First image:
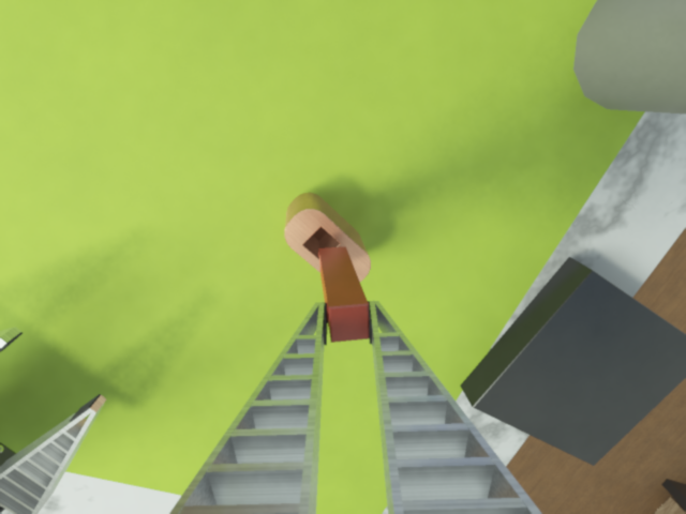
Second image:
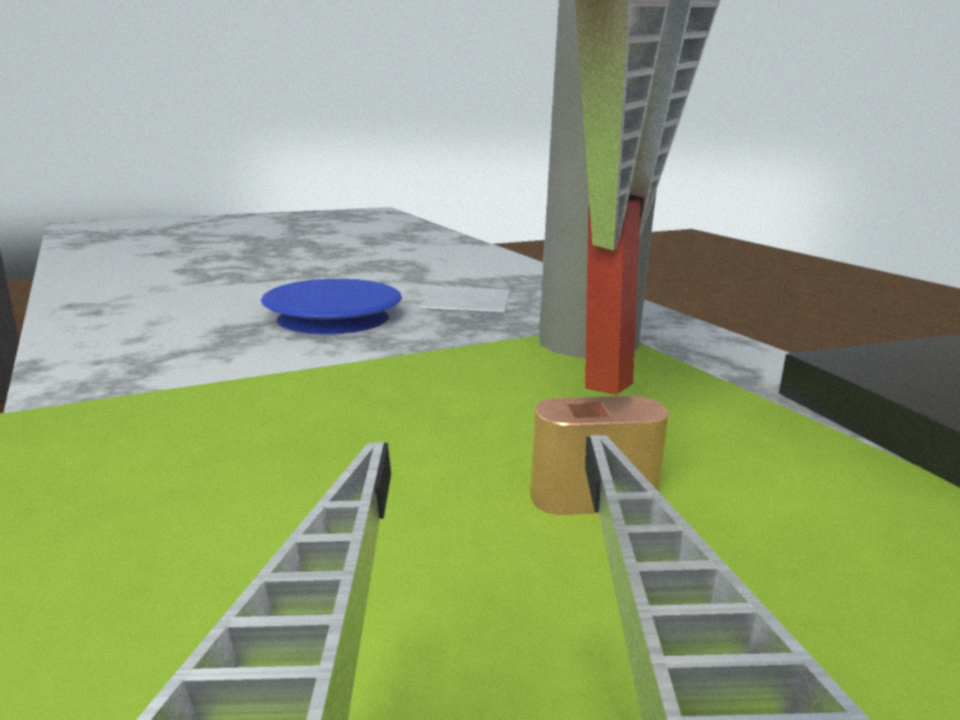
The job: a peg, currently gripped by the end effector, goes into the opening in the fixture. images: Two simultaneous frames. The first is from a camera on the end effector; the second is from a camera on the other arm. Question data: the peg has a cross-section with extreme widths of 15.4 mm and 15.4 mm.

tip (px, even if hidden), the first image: [332, 260]
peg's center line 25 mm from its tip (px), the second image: [610, 331]
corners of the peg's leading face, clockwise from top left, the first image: [319, 249], [344, 247], [345, 270], [321, 272]
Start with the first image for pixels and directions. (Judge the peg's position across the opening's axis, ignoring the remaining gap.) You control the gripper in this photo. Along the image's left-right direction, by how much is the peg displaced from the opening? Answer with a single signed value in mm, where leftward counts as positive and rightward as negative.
-4.8 mm
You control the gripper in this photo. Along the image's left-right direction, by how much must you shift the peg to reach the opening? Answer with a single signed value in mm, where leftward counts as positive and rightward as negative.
+4.8 mm
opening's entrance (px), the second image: [588, 409]
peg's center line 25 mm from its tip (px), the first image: [336, 275]
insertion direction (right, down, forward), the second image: [-0.02, 0.94, 0.34]
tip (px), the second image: [609, 387]
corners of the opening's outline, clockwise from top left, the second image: [566, 403], [600, 402], [611, 416], [575, 417]
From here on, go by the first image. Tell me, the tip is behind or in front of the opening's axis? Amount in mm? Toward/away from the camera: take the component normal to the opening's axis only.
6.9 mm behind
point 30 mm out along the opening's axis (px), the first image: [324, 264]
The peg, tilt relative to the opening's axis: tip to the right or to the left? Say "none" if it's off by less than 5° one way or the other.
none
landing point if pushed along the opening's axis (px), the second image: [607, 409]
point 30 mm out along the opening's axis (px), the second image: [593, 344]
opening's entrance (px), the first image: [321, 244]
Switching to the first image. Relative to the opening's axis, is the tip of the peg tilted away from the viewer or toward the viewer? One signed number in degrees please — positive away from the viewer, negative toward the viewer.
4
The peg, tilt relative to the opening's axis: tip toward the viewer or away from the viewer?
away
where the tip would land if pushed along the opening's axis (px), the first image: [331, 253]
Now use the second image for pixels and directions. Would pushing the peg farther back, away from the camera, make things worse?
Yes
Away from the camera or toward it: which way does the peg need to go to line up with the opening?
toward
